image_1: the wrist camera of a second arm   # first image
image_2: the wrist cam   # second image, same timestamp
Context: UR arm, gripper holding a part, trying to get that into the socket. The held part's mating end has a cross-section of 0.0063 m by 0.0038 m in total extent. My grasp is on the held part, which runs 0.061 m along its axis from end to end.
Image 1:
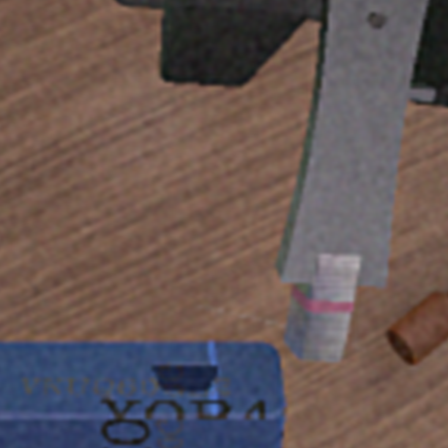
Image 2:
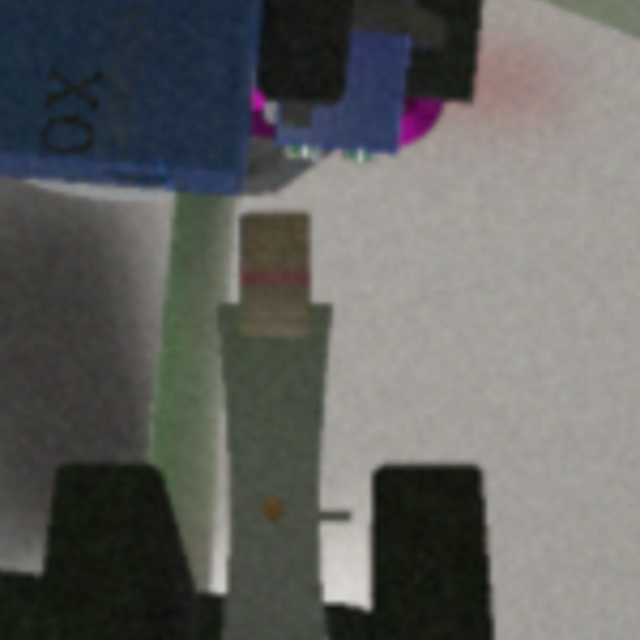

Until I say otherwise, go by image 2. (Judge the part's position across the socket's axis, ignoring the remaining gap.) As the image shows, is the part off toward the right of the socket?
Yes

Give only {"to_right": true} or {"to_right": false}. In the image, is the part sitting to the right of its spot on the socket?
{"to_right": true}
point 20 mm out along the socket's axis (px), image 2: (114, 399)
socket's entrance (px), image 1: (185, 376)
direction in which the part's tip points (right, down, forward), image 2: [-0.01, -0.97, 0.23]
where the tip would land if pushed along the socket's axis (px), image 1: (314, 372)
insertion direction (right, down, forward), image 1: [0.00, 0.79, 0.61]
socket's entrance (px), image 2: (137, 177)
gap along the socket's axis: 3 mm

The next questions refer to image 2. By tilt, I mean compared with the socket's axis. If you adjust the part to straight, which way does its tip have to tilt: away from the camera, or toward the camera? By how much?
Toward the camera, 7 degrees

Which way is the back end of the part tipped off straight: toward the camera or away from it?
The back end is tipped toward the camera.
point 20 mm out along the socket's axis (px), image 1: (185, 195)
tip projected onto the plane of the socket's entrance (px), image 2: (278, 188)

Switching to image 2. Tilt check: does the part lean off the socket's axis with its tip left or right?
left
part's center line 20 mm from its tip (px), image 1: (350, 156)
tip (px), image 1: (317, 351)
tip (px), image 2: (276, 217)
